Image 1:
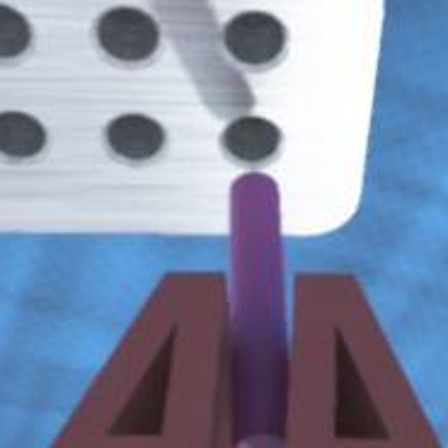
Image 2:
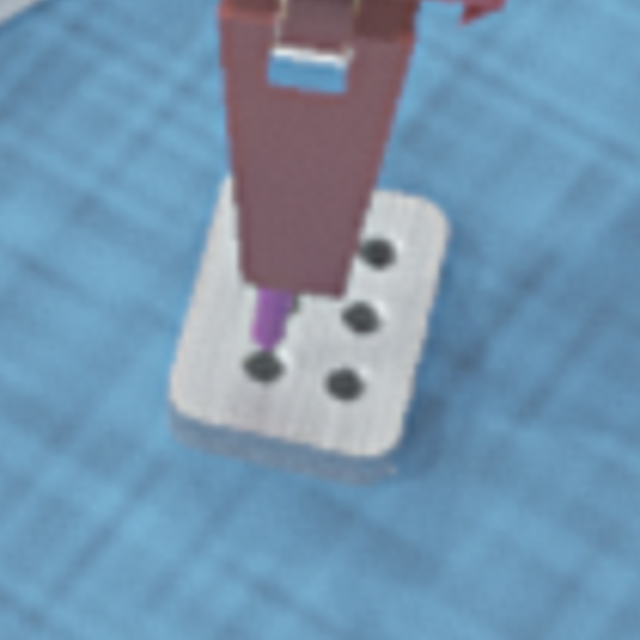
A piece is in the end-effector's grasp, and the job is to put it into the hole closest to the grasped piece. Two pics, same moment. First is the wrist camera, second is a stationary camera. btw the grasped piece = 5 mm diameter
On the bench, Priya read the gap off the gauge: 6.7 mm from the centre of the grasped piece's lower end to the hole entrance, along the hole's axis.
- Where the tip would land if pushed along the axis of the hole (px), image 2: (263, 363)
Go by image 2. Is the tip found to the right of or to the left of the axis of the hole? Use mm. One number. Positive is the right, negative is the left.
0
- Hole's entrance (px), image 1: (252, 143)
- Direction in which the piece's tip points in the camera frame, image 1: [-0.07, -0.78, 0.63]
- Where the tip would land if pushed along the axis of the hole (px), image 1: (252, 145)
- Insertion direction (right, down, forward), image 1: [-0.08, -0.80, 0.59]
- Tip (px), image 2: (266, 336)
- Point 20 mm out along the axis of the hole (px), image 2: (275, 281)
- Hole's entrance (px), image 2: (265, 364)
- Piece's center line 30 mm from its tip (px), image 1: (262, 427)
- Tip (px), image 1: (254, 189)
